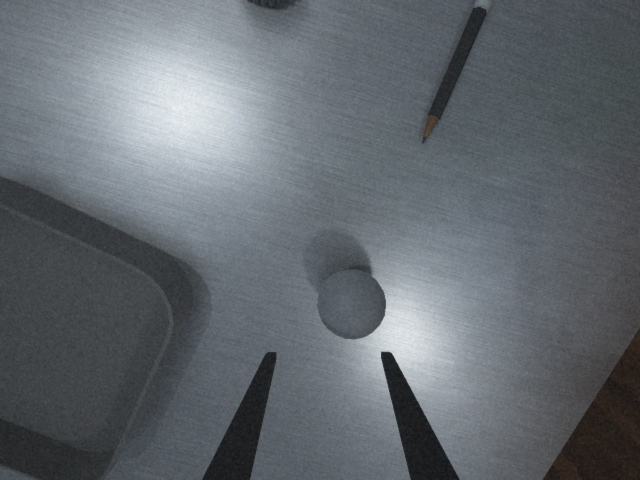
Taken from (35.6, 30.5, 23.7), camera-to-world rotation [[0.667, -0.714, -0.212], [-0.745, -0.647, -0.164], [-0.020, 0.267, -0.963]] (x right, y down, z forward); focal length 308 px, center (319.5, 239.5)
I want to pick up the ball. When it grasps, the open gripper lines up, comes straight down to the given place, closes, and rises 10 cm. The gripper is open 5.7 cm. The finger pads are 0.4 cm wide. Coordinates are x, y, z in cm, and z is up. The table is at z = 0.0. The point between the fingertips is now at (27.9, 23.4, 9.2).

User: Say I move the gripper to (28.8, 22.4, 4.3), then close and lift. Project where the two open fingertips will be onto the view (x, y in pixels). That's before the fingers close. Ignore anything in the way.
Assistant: (306, 310) and (388, 309)

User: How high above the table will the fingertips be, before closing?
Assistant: 4.3 cm

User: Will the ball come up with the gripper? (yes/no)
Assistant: no

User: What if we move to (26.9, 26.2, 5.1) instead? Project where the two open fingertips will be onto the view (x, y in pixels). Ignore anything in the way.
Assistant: (244, 300) and (330, 299)

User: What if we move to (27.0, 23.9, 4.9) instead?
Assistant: (272, 319) and (355, 319)

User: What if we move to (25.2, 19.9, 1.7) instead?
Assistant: (302, 342) and (372, 342)

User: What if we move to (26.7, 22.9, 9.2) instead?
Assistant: (269, 373) and (372, 373)

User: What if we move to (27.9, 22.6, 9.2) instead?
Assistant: (286, 362) and (390, 362)

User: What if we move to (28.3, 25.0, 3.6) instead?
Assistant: (274, 288) and (354, 287)

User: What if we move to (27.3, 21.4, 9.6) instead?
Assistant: (296, 386) and (400, 386)

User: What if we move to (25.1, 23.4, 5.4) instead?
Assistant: (259, 346) and (342, 346)
